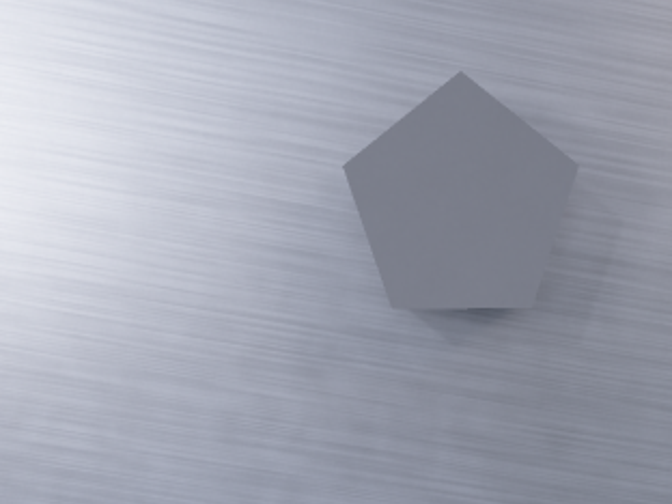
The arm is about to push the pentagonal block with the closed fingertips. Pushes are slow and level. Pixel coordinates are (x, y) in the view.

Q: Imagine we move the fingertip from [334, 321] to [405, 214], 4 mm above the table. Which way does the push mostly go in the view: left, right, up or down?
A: up

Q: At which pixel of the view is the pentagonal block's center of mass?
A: [460, 209]

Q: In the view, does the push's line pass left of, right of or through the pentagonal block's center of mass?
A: Left of it

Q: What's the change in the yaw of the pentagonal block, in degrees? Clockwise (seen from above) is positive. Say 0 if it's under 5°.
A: 18
